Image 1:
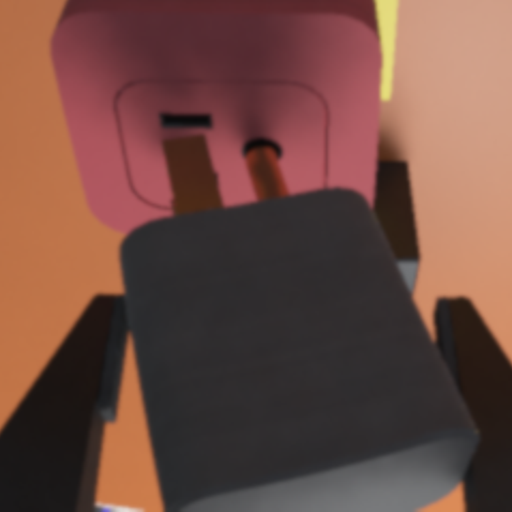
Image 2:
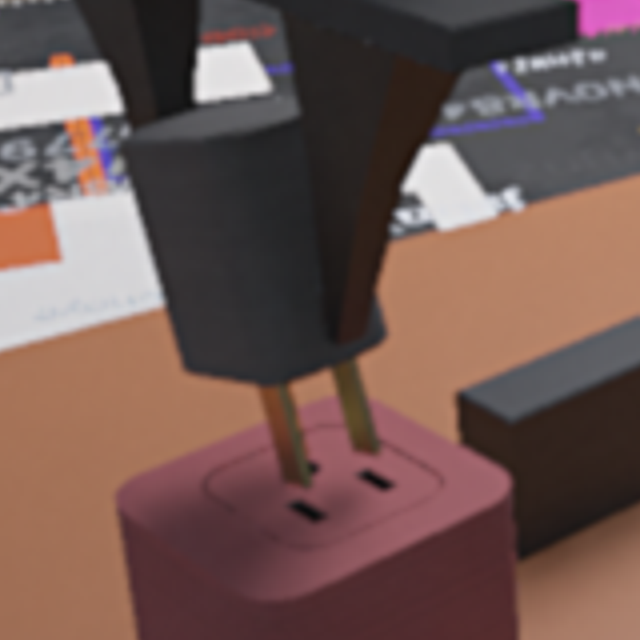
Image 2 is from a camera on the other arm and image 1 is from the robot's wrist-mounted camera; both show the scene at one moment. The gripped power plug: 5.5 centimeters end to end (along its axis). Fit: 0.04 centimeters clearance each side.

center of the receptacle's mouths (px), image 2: (322, 483)
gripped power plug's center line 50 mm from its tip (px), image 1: (313, 465)
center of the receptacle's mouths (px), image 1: (223, 151)
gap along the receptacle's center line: 3 mm
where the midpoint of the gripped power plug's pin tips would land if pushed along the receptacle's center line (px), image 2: (318, 485)
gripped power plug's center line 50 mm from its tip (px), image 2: (229, 153)
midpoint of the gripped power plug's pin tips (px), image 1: (221, 163)

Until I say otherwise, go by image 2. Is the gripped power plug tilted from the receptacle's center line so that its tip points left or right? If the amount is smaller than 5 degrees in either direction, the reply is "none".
right

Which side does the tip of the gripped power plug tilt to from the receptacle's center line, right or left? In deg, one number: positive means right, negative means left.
9

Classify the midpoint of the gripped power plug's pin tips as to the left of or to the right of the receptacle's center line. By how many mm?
left, 1 mm

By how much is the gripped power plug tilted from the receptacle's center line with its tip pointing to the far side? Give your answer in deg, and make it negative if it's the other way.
-13

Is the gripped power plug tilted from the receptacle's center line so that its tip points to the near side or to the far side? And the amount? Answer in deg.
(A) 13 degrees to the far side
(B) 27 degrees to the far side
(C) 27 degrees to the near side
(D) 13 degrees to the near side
D
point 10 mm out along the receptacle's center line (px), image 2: (316, 426)

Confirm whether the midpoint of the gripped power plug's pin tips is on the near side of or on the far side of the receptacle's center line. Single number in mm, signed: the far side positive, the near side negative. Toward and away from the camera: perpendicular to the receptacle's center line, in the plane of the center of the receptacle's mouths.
0
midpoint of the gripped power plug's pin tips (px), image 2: (316, 466)
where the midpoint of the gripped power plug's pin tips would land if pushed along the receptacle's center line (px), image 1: (222, 147)

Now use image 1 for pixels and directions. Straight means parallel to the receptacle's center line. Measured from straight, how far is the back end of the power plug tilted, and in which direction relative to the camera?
3°, toward the camera
